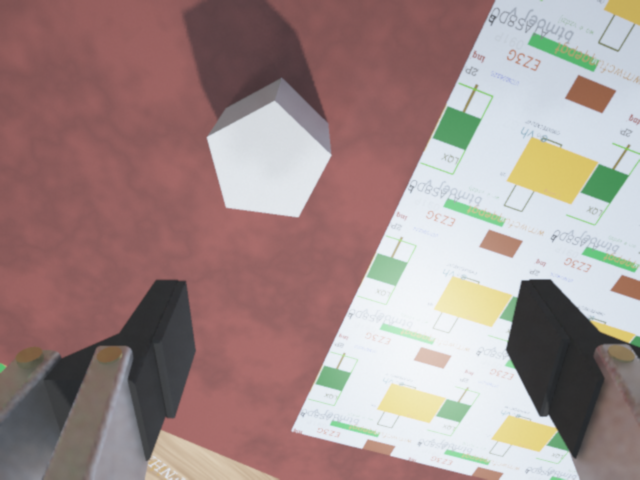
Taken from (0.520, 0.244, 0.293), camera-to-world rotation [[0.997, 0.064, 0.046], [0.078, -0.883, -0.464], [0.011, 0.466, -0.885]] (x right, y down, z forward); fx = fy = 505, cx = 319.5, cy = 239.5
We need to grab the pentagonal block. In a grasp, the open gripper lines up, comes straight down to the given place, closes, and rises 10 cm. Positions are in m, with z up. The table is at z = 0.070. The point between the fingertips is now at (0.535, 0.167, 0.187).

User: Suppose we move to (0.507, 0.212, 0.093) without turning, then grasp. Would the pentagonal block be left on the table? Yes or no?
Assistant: Yes

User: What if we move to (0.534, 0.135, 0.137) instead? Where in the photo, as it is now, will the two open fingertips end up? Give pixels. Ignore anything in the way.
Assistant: (218, 305) and (440, 304)

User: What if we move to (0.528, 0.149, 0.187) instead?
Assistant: (167, 368) and (469, 367)

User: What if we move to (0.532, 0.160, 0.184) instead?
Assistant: (181, 329) and (489, 328)

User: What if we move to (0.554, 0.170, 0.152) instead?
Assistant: (274, 246) and (535, 246)

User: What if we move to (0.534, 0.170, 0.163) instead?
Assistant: (204, 259) and (485, 259)

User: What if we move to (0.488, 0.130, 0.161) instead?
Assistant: (67, 352) and (317, 351)

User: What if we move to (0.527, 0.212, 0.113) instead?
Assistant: (207, 80) and (447, 80)

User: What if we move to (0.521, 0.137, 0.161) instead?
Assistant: (166, 339) and (419, 338)
